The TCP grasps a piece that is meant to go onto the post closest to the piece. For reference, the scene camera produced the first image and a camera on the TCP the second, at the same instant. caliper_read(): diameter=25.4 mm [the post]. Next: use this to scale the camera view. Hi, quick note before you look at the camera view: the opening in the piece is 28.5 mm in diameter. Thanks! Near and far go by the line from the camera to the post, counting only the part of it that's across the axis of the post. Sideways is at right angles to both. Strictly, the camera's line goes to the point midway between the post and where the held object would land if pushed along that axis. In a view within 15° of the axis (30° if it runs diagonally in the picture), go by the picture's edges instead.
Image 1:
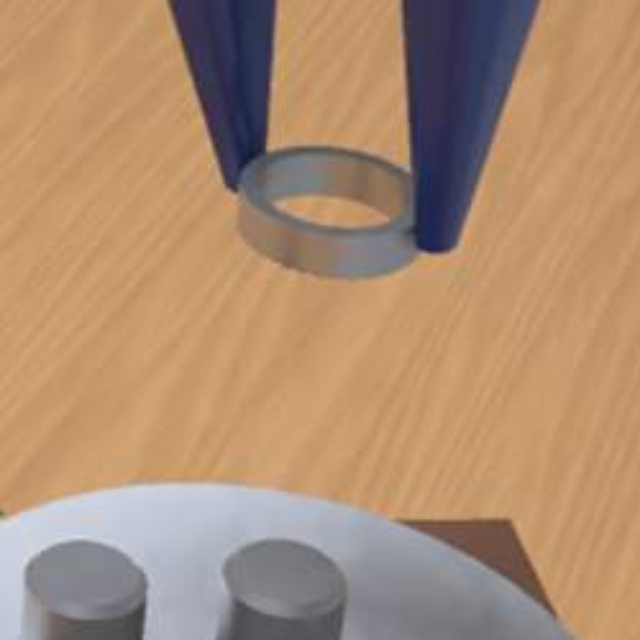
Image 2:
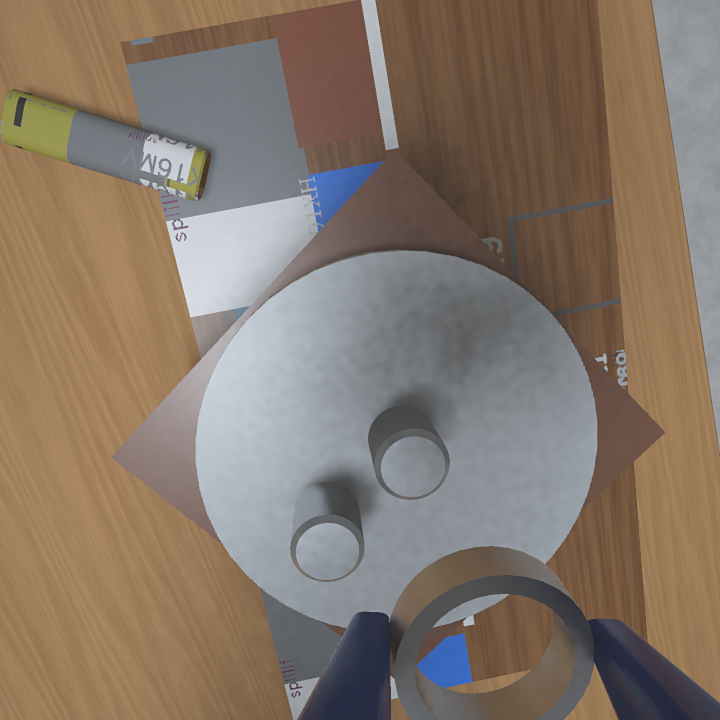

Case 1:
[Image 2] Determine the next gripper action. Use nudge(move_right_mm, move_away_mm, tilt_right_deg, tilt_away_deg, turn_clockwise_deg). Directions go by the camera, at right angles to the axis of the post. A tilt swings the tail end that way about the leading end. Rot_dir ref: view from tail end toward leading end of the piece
nudge(-0.4, 0.9, 0, 0, 0)
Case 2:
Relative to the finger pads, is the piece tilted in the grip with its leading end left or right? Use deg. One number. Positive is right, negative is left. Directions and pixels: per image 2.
-7
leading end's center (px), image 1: (328, 232)
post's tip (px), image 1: (286, 570)
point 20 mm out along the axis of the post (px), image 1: (295, 489)
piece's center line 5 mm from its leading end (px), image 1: (331, 209)
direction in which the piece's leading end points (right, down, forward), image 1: [-0.02, 0.92, 0.40]
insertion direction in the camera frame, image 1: [-0.02, 0.92, 0.40]
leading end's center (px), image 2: (480, 629)
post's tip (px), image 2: (413, 467)
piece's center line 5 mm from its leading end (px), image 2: (488, 648)
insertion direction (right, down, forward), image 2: [-0.07, -0.22, 0.97]
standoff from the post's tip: 79.5 mm
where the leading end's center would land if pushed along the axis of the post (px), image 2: (413, 464)
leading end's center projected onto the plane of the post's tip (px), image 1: (288, 568)
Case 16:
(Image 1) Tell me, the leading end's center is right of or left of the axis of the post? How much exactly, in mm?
0.5 mm right
